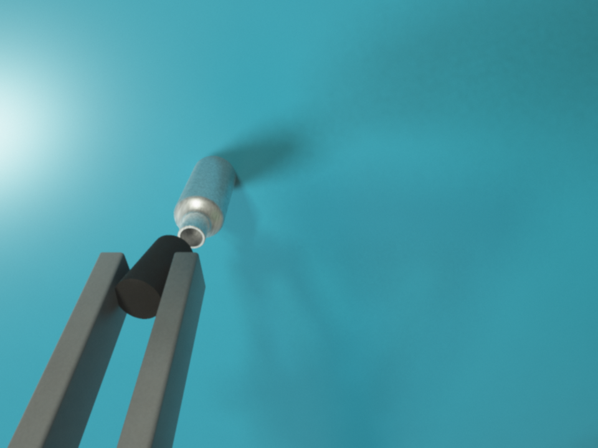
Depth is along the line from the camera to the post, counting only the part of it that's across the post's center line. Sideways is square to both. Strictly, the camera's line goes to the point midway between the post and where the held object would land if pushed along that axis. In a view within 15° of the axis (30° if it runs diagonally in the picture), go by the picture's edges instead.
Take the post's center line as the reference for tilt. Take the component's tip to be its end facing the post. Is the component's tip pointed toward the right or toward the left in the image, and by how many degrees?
Toward the right, 9°
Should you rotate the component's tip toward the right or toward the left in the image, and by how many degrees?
Toward the left, 9°
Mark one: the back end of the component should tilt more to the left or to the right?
right
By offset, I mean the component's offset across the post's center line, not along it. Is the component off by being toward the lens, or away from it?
Toward the lens, 9.6 mm.
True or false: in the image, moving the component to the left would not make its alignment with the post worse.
False
